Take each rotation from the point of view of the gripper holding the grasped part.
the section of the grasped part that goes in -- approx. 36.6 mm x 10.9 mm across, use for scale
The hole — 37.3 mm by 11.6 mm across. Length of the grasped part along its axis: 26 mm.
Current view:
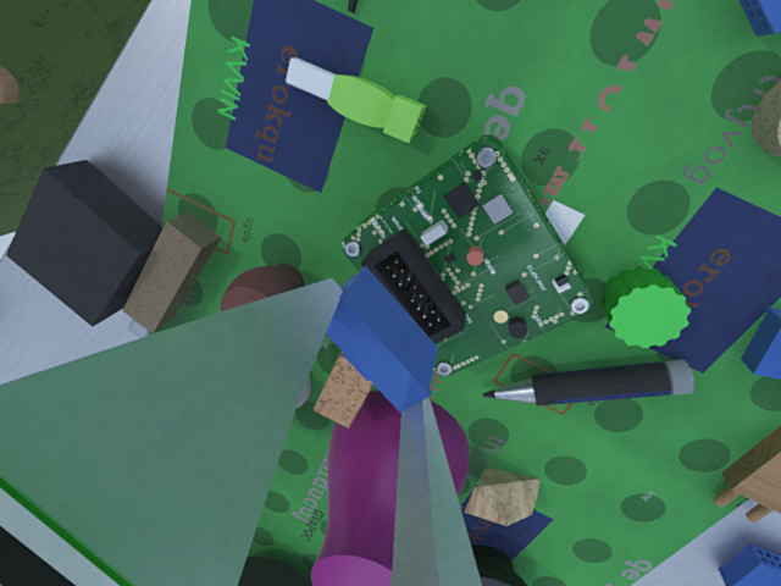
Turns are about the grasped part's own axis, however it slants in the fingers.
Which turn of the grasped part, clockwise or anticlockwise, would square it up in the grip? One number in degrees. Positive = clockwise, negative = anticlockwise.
+5.3
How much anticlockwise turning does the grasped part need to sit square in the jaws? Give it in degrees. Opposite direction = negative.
-5.3
